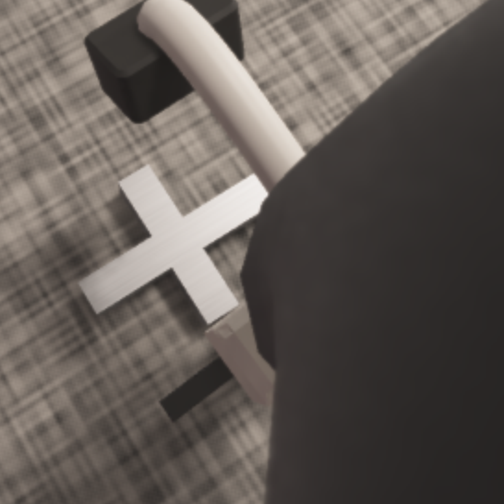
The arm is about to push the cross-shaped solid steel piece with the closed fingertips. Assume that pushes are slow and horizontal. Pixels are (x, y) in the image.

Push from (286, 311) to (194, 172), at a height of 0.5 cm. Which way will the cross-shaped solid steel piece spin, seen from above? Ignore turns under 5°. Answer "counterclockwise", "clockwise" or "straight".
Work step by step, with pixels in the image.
In the image, it goes mostly up.
The center of mass is at (176, 245).
The push's line passes right of the center of mass.
Pushing up, right of the center of mass, turns it counterclockwise.
Answer: counterclockwise
